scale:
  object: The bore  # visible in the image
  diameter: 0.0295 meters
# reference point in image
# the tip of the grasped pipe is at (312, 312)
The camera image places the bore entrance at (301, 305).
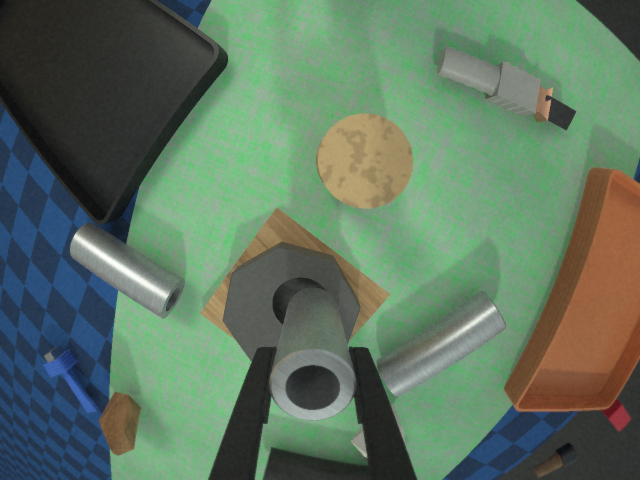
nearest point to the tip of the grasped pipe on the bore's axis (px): (301, 306)
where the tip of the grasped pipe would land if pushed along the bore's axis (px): (312, 310)
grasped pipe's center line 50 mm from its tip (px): (312, 357)
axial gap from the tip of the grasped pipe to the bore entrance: 2.0 mm
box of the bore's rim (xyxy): [272, 277, 330, 331]
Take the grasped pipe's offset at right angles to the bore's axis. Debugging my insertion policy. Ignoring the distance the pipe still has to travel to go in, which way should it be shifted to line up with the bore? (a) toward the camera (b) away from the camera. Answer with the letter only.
a
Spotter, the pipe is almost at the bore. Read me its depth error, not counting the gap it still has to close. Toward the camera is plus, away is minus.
-2.3 mm
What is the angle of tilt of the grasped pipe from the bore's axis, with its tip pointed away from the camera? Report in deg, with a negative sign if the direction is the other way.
+5
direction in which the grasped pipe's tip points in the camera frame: [0.00, -0.10, 0.99]
